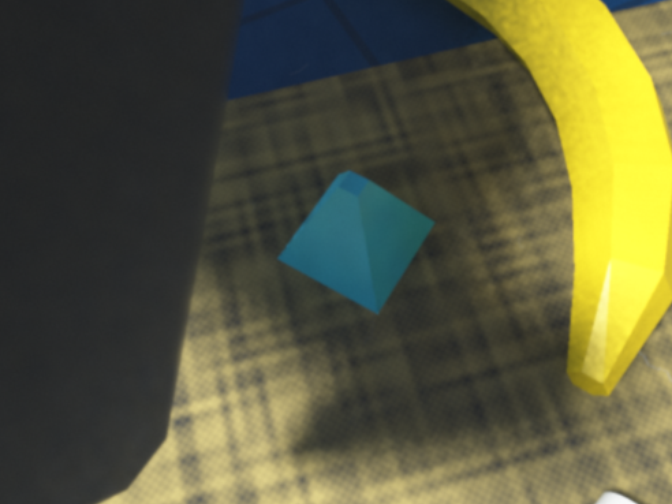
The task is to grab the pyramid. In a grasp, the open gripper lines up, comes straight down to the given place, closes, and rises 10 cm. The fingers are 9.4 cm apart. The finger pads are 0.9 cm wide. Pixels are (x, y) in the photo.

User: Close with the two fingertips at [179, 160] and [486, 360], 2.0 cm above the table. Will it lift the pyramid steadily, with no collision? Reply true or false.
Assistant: false
